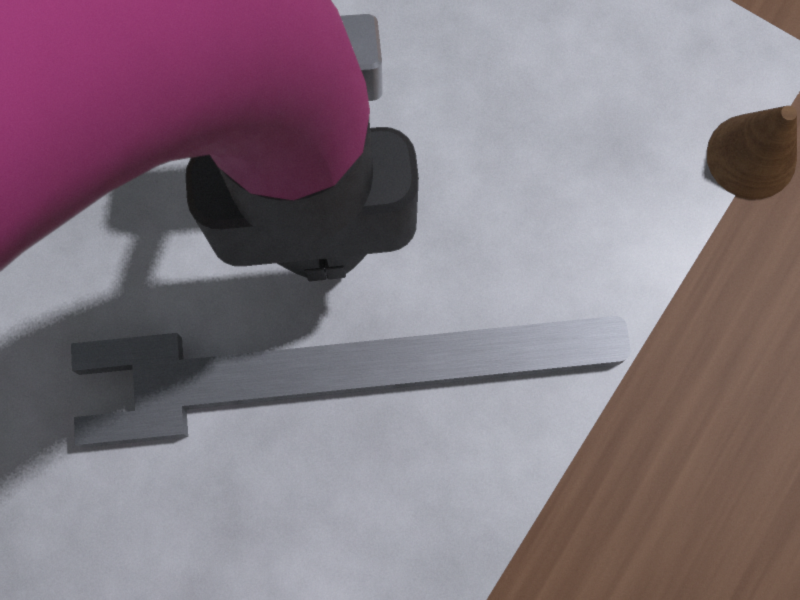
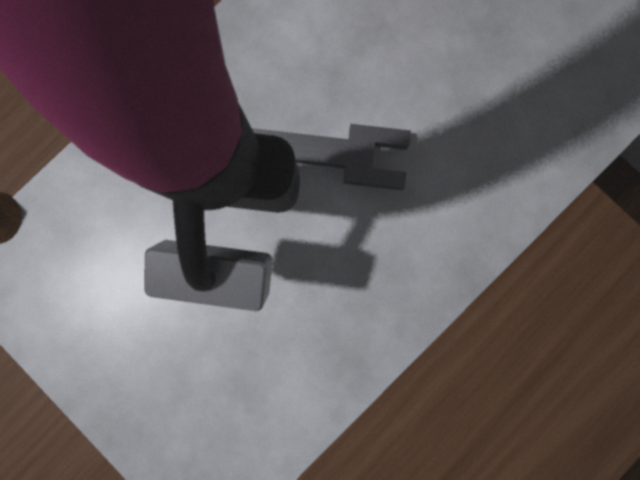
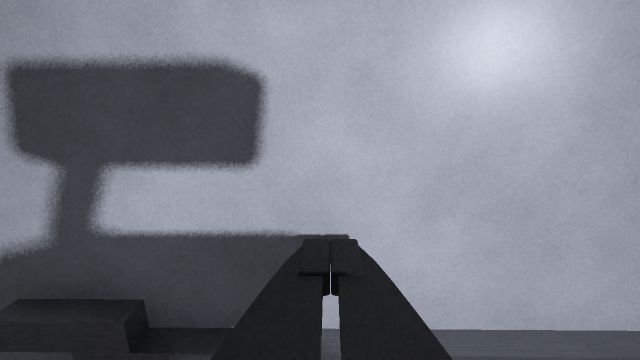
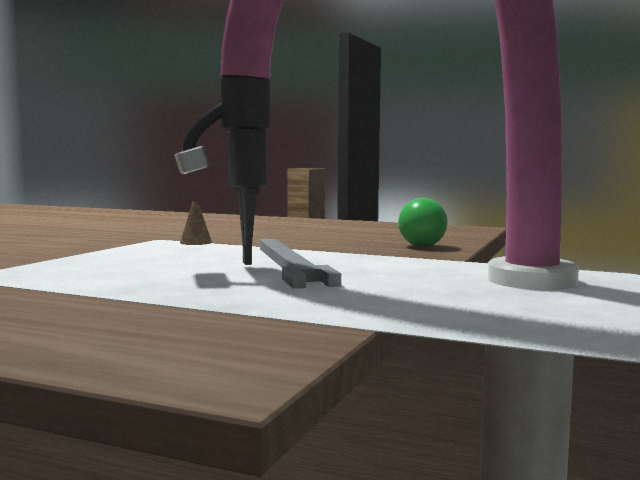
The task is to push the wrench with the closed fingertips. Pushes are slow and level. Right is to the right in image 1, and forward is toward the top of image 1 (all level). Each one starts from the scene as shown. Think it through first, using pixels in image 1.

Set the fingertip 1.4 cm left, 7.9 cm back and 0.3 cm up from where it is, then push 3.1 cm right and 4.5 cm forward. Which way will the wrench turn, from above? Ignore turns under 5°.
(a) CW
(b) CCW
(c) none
Center of mass: (327, 370)
Path: (294, 428) to (360, 337)
Looking along the push, its line passes 0.4 cm right of the center of mass.
That leaves almost no lever to turn it.
Answer: c

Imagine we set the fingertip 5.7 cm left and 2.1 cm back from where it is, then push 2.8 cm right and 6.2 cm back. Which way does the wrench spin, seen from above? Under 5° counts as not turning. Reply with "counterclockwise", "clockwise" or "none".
Center of mass: (327, 370)
Path: (211, 312) to (265, 437)
Looking along the push, its line passes 4.1 cm right of the center of mass.
Pushing on the right turns it counterclockwise.
Answer: counterclockwise

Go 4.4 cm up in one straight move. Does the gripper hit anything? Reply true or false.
Path of the gripper's tip: (326, 272) to (320, 249)
Height above the table: 0.5 cm to 4.9 cm
Nothing is in the way.
Answer: false
